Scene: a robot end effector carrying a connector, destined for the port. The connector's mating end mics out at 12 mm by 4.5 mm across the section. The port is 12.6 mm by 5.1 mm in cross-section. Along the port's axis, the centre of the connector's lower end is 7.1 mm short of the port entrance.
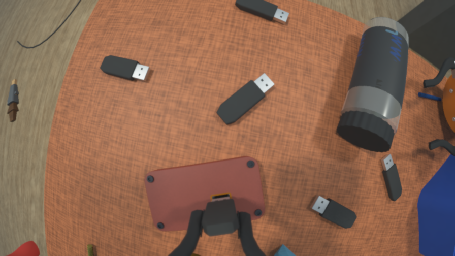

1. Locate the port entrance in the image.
(221, 198)

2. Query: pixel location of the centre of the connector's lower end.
(221, 201)

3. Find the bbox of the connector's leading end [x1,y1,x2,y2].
[211, 196, 230, 205]

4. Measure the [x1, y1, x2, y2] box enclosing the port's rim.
[211, 193, 230, 203]

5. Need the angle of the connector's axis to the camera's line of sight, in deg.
15 deg

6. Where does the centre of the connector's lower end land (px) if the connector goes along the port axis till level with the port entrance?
(221, 198)

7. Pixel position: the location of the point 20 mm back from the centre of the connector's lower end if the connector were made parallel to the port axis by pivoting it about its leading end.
(220, 210)

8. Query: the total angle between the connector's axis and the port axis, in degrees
0 deg
